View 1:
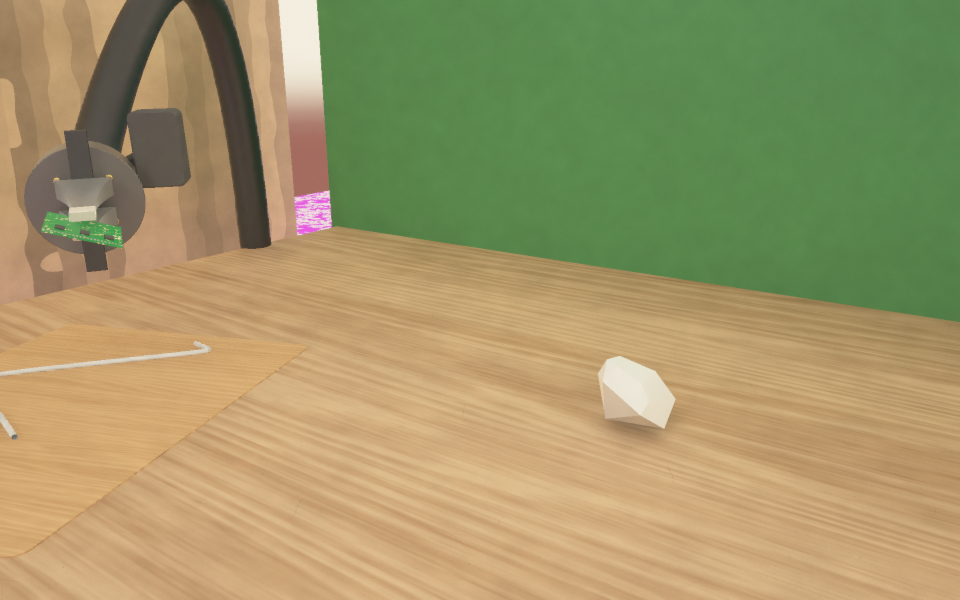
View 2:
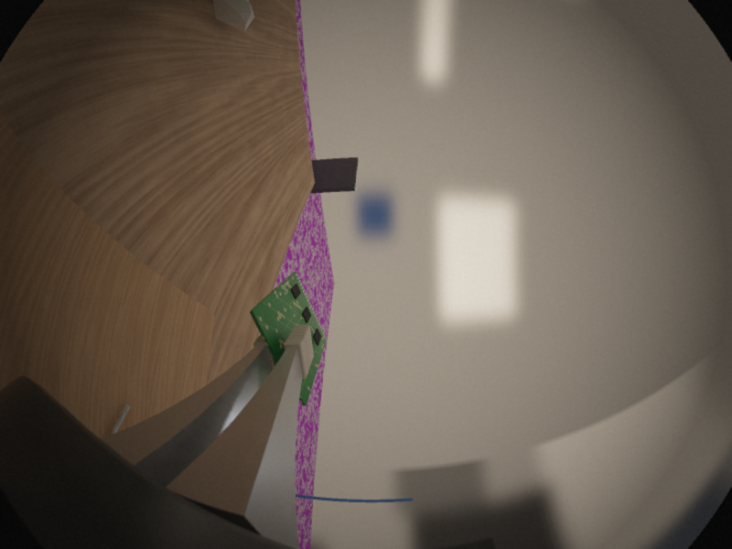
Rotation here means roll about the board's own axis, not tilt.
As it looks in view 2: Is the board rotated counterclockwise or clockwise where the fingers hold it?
counterclockwise

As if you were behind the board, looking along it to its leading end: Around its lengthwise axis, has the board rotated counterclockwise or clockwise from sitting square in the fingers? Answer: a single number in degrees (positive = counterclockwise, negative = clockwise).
+19

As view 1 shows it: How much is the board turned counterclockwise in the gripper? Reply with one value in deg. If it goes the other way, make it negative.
-19
